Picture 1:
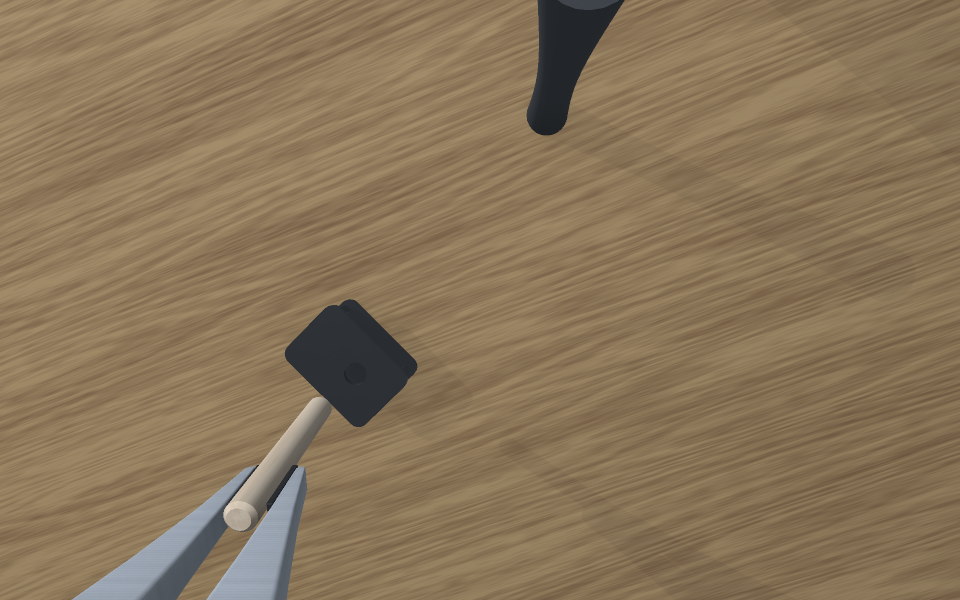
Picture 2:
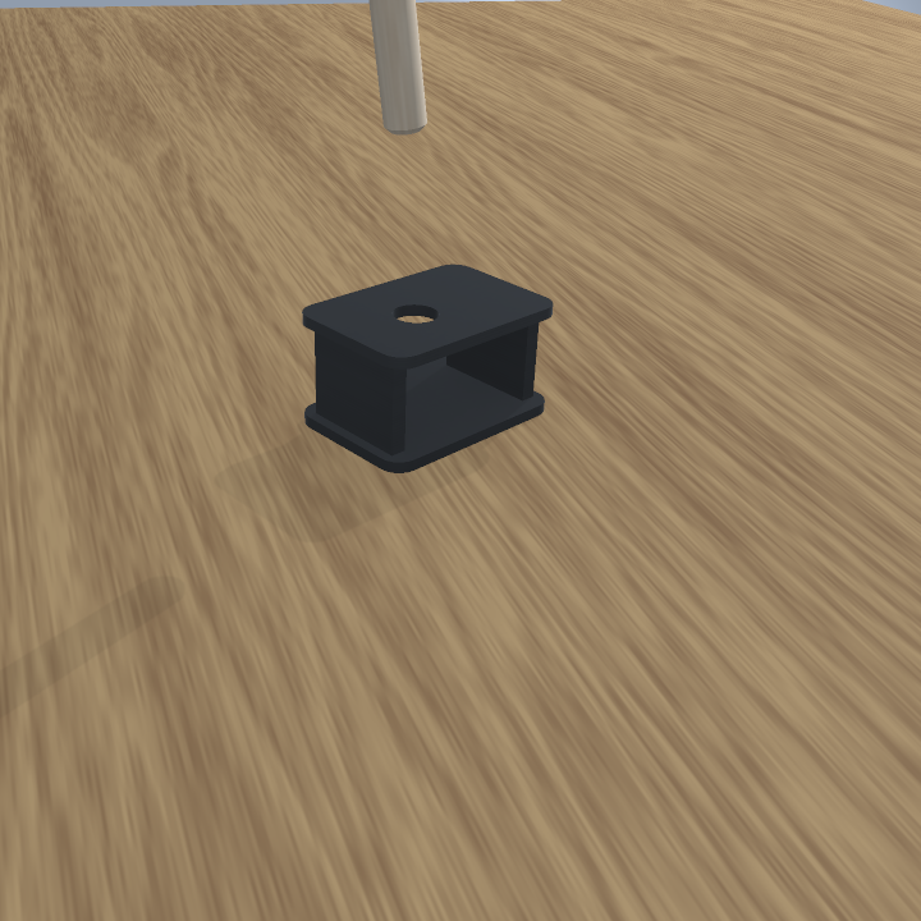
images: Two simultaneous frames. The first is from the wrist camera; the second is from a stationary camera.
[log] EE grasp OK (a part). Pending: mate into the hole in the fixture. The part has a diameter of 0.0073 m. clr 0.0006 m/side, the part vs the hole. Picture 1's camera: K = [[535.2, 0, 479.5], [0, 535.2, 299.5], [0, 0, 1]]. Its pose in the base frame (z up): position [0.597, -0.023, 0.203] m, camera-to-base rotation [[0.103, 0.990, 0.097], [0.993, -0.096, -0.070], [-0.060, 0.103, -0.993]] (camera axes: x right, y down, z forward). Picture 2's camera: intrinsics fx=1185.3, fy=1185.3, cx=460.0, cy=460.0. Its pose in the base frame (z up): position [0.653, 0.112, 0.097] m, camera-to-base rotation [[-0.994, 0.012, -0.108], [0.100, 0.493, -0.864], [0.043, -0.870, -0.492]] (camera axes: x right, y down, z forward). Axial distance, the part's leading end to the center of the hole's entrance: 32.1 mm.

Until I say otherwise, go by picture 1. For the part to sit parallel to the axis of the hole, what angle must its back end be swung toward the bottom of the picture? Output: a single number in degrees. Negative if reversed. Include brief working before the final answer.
Tip at (320,406)
50 mm back along its center line: (249,504)
If it were straight, that would be at (237,477)
The difference has a component of 28.0 px toward the bottom of the picture
At about 4.48 px/mm, that's 28.0 / 4.48 = 6.2 mm
Its back end leans asin(6.2 / 50) = 7° that way, so its tip points toward the top of the picture
Answer: -7

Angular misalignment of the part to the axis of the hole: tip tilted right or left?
left

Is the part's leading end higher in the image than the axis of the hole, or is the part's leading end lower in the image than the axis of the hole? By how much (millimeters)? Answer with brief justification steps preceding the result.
Tip at (320,406), hole at (355,373)
Gap along the axis ≈ 32.1 mm
Pushed straight in, it lands at (352,380)
Its miss has a component of 6.5 px toward the bottom of the picture
Scale that way ≈ 2.69 px/mm
Offset = 6.5 / 2.69 = 2.4 mm
Answer: lower, 2.4 mm
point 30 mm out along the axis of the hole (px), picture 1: (326,397)
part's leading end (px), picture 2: (406,130)
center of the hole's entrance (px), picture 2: (415,313)
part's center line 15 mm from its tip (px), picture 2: (396,36)
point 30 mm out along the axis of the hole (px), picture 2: (420,145)
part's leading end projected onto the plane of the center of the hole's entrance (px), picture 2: (402,310)

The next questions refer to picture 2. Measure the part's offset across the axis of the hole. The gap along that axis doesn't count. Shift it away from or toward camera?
Toward

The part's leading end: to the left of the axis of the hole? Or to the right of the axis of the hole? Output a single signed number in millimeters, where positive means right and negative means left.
-2.4

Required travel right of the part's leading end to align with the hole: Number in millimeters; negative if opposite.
2.4
